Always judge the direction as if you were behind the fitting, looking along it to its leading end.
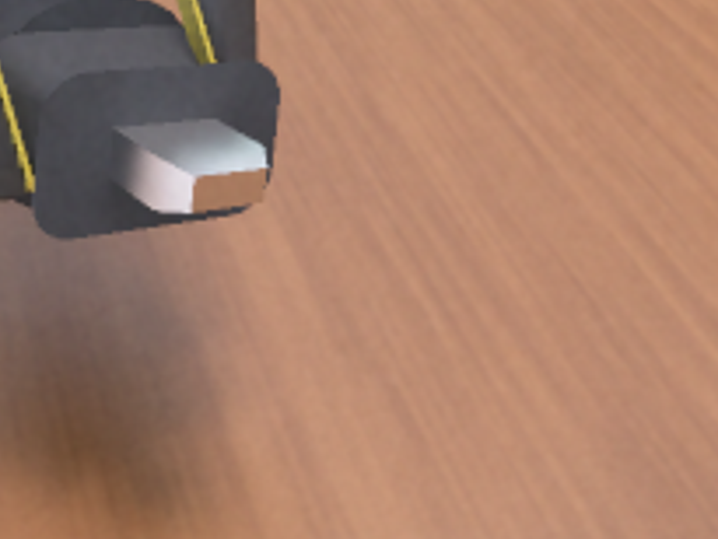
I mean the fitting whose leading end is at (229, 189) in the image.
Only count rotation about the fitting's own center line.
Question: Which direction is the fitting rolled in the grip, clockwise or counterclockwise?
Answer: Counterclockwise
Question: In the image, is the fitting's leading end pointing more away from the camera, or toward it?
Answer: Toward
